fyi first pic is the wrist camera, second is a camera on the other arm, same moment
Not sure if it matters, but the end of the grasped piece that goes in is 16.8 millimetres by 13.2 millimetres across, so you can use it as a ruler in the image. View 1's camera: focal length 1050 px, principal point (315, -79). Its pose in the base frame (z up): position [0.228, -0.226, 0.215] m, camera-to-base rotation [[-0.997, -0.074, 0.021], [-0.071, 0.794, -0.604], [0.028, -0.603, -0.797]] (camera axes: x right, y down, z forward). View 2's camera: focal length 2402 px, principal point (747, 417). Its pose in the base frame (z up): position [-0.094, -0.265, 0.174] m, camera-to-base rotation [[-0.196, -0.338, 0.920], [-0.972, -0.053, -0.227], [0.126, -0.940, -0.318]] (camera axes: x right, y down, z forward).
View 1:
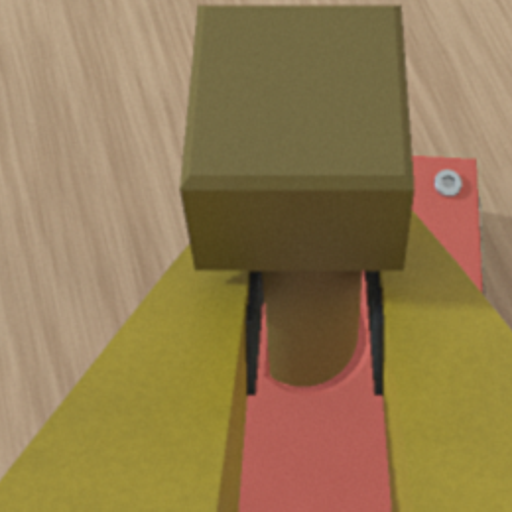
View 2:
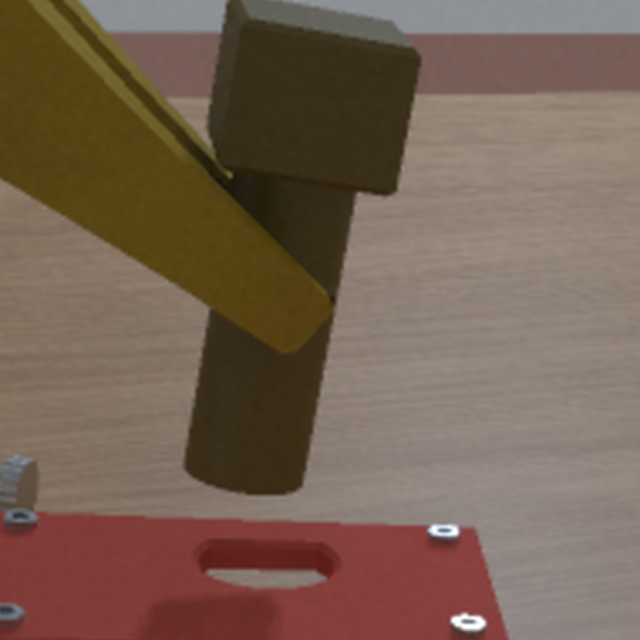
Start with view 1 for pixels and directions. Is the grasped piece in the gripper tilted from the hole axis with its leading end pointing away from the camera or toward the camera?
toward
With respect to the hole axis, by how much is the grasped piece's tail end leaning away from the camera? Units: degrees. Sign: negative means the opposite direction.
6.0
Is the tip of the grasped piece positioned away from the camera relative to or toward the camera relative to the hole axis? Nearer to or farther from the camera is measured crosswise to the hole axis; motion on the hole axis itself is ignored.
toward
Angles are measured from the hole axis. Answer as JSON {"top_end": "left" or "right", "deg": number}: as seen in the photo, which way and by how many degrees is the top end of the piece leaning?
{"top_end": "left", "deg": 2.0}
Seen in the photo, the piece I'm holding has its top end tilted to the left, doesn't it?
Yes
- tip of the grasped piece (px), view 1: (303, 330)
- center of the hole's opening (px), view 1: (309, 327)
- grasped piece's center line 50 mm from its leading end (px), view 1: (299, 158)
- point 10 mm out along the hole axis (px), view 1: (311, 308)
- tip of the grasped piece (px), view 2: (243, 474)
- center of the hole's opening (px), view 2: (267, 558)
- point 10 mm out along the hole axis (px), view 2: (271, 493)
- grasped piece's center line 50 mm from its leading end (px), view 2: (304, 129)
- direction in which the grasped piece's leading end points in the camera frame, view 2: [-0.22, 0.94, 0.26]
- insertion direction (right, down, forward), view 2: [-0.13, 0.94, 0.32]
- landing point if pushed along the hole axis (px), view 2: (238, 554)
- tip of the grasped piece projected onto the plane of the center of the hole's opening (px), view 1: (301, 352)
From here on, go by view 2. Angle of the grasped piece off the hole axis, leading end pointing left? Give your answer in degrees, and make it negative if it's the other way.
5.9
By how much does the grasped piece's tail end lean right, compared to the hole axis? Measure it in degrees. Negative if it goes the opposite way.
5.9
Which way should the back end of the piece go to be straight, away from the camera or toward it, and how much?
Toward the camera, 2.2 degrees.
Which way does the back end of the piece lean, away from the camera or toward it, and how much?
Away from the camera, 2.2 degrees.
